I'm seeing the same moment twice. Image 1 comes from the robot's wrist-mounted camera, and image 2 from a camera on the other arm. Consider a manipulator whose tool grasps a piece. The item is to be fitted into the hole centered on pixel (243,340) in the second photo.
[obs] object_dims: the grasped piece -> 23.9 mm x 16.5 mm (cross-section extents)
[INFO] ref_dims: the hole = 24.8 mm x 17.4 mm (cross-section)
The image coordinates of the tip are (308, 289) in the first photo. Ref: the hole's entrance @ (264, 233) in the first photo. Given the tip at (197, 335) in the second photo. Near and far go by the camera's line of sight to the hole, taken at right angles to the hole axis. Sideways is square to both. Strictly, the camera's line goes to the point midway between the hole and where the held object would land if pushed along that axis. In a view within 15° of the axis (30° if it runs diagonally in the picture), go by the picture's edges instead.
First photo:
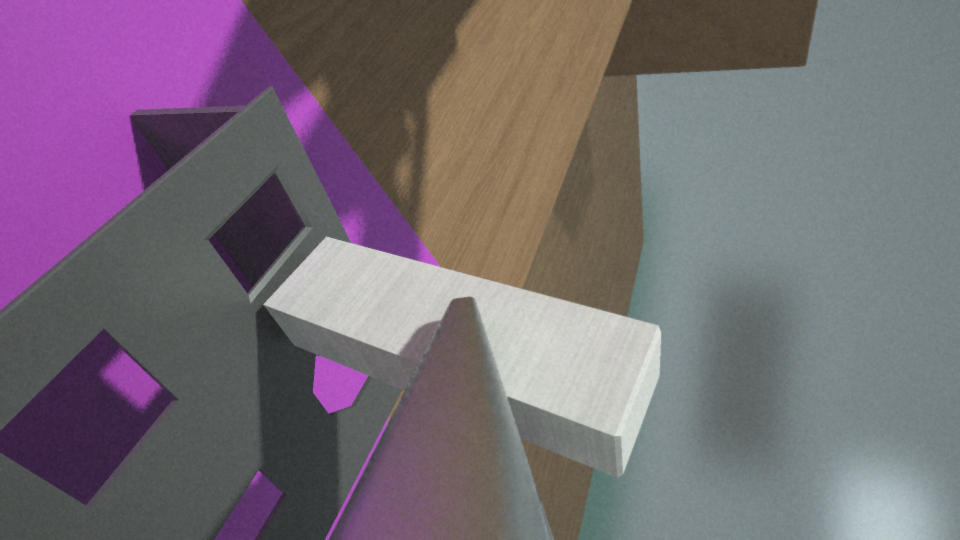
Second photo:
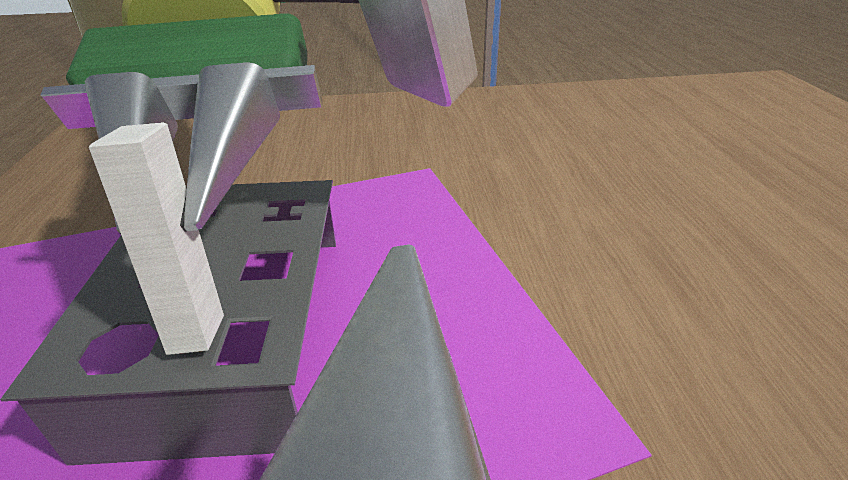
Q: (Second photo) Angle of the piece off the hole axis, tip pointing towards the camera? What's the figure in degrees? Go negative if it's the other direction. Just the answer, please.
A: 9
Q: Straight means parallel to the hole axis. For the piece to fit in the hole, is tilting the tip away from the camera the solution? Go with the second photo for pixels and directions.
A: Yes
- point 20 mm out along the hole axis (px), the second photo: (232, 305)
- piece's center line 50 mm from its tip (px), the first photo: (473, 345)
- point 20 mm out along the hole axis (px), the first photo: (332, 238)
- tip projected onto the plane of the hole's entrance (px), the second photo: (199, 341)
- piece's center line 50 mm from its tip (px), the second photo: (161, 228)
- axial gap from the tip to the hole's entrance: 3.5 mm
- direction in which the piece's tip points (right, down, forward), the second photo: [0.07, 0.89, 0.46]
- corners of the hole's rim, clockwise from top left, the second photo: (230, 320), (269, 318), (258, 361), (214, 364)
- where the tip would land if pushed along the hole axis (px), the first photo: (297, 288)
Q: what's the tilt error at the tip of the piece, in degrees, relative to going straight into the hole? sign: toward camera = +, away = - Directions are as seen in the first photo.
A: -4°
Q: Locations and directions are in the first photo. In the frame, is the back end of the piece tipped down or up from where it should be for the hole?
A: down
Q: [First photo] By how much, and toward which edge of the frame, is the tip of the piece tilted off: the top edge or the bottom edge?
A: 8° toward the top edge
